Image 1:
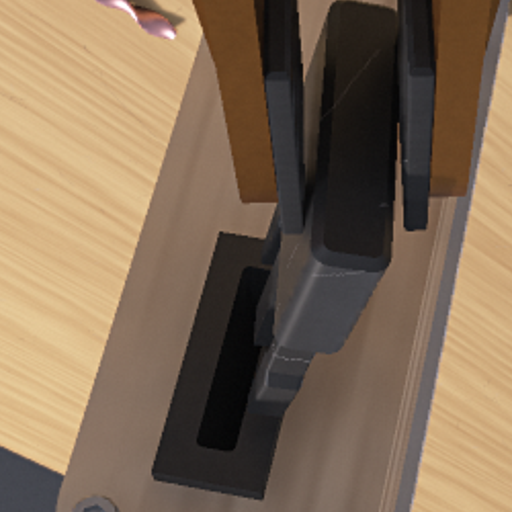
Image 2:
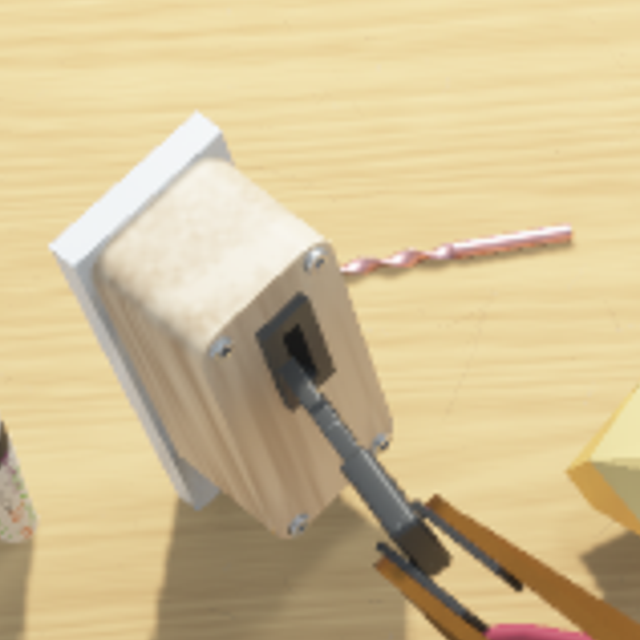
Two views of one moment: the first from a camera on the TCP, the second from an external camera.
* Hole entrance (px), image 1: [239, 356]
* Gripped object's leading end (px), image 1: [272, 329]
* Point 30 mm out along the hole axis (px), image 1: [214, 236]
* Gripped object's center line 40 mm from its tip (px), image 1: [339, 175]
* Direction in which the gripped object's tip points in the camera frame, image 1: [-0.22, 0.39, 0.90]
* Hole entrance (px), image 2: [301, 356]
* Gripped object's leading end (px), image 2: [301, 383]
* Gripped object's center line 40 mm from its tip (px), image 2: [399, 517]
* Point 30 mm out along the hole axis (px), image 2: [400, 436]
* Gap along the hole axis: 3 mm
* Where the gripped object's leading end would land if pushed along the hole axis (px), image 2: [290, 374]
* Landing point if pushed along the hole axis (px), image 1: [274, 341]
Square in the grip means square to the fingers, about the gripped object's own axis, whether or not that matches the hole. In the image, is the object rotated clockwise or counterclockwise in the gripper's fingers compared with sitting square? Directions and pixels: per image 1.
clockwise
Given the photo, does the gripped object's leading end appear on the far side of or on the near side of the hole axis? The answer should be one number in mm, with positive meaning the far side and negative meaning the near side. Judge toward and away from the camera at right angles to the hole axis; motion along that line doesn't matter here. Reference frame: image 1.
1
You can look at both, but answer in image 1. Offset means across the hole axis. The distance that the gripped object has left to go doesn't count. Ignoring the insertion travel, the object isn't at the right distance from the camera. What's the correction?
Bring it closer to the camera.
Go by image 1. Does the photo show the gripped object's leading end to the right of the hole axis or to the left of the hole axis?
Right
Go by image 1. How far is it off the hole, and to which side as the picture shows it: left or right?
5 mm to the right
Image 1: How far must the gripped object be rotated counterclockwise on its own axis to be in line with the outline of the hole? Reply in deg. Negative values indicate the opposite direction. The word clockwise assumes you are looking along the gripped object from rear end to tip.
-9
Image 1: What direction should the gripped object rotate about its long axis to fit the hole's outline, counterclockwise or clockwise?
Clockwise
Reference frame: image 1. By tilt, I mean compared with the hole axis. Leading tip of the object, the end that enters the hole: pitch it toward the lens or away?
Toward the lens
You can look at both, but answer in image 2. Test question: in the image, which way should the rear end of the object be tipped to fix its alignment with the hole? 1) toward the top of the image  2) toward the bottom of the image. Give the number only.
1
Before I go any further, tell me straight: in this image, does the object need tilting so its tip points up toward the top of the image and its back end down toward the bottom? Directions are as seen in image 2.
No
